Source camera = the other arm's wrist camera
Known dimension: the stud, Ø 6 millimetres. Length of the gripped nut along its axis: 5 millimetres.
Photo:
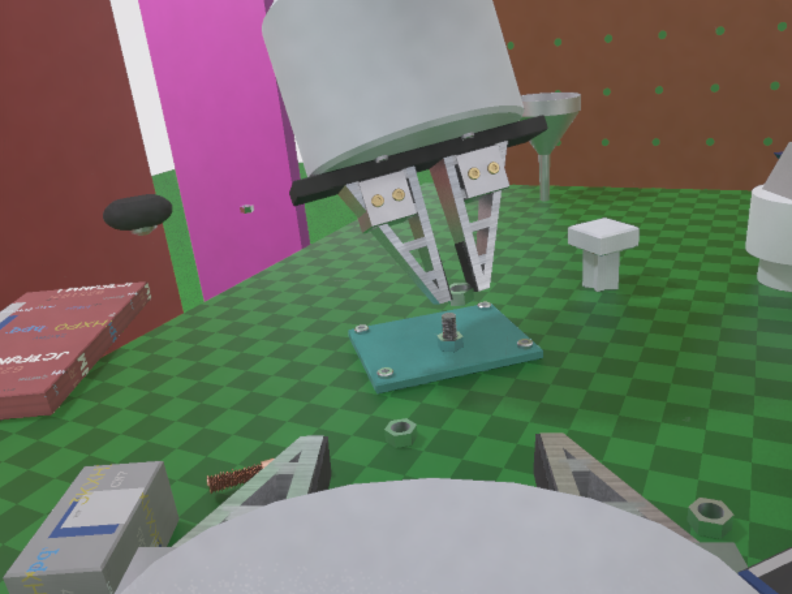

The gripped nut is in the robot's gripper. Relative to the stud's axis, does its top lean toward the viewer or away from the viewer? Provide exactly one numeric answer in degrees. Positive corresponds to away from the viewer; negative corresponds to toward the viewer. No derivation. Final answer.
-3
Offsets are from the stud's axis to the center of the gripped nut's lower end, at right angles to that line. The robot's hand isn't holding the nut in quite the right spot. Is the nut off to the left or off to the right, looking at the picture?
It's off to the right.
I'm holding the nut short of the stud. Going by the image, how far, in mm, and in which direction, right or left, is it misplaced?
5.0 mm, right
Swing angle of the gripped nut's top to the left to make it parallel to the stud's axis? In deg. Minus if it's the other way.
-3
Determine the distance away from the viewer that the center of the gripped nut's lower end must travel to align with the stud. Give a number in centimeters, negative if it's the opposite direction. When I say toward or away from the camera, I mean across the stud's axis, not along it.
1.29
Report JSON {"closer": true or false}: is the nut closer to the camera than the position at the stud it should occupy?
{"closer": true}
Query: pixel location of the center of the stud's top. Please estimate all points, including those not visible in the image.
[448, 315]
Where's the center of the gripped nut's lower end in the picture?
[460, 300]
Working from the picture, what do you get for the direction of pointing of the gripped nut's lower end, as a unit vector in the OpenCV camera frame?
[0.14, 0.89, 0.43]
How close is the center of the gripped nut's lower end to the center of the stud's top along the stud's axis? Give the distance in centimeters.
1.17 cm
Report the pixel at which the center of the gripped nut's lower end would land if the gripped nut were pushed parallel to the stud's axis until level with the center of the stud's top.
[461, 327]
